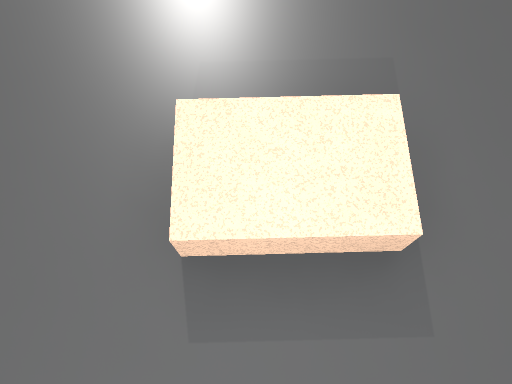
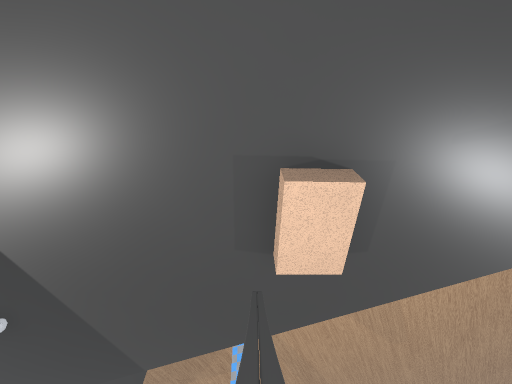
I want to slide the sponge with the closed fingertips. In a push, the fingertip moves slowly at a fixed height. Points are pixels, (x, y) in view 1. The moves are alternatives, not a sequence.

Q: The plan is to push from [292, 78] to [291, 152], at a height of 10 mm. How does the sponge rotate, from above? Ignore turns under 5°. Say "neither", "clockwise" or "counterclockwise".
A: neither

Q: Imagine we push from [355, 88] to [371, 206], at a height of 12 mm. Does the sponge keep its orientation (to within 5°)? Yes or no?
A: No

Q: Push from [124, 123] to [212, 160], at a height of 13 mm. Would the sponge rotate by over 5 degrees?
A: No

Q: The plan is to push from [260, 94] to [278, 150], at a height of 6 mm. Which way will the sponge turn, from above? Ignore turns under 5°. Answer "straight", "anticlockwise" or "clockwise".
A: straight

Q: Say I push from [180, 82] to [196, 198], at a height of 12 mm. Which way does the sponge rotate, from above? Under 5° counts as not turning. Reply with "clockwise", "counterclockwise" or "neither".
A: counterclockwise

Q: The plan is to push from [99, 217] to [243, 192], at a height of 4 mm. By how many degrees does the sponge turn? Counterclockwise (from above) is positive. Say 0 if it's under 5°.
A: 0

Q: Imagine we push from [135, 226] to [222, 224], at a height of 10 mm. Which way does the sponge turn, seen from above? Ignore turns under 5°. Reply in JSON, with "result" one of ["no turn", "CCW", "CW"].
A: {"result": "CCW"}

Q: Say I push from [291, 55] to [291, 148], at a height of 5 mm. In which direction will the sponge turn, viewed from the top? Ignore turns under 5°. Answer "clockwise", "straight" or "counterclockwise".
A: straight

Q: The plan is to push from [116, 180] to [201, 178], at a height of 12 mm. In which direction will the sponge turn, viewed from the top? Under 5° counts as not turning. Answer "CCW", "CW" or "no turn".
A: no turn

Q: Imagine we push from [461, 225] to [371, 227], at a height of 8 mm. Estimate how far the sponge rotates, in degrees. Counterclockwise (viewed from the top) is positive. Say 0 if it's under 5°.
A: -6

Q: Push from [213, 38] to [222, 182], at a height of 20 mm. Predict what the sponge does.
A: It slides, and turns counterclockwise by about 30° (seen from above).

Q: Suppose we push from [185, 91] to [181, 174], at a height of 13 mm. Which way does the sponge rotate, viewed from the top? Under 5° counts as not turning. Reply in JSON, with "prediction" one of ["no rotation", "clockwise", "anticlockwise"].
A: {"prediction": "anticlockwise"}

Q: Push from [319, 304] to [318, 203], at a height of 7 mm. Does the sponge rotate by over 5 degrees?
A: Yes.
